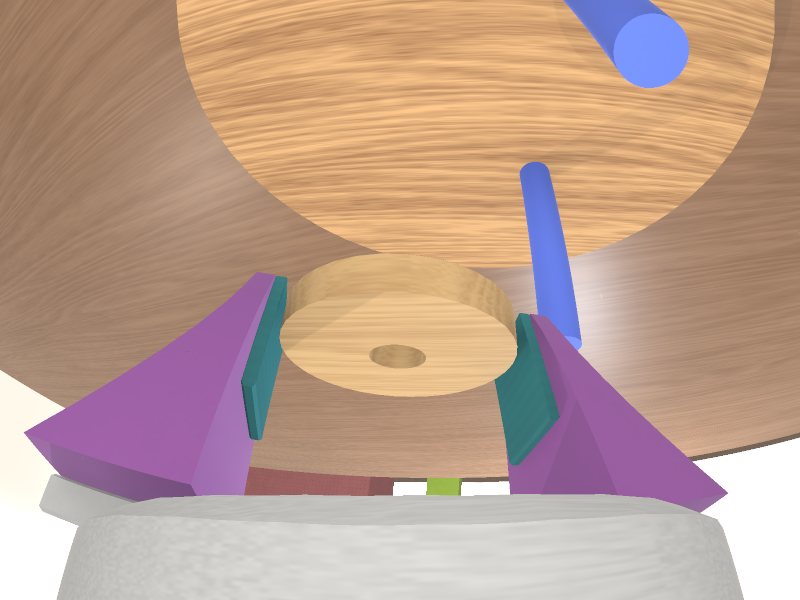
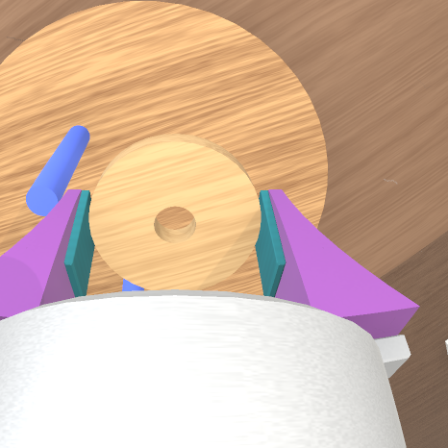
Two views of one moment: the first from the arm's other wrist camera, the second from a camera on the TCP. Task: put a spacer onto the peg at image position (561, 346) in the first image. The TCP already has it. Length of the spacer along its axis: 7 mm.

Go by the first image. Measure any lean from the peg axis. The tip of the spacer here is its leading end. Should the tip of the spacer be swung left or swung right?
It should be swung right.

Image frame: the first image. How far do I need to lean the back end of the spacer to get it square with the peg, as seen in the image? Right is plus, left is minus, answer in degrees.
-2°

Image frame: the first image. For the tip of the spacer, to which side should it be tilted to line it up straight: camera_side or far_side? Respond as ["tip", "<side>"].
["tip", "far_side"]

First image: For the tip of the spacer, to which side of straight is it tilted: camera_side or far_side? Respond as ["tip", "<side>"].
["tip", "camera_side"]

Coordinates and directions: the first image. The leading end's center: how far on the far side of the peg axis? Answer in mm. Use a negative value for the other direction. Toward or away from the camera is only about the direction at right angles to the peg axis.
-16

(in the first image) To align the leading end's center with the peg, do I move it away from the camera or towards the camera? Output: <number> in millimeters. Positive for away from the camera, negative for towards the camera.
+16
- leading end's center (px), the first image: (399,323)
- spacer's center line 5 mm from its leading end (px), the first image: (398,345)
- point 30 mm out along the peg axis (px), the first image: (570,474)
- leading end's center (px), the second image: (175,212)
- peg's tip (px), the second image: (41,201)
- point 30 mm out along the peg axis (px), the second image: (10,259)
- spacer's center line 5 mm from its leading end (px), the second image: (175,220)
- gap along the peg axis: 3 mm
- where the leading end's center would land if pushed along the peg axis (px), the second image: (174,207)
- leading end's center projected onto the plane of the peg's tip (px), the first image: (401,311)

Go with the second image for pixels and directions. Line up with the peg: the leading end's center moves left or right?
left
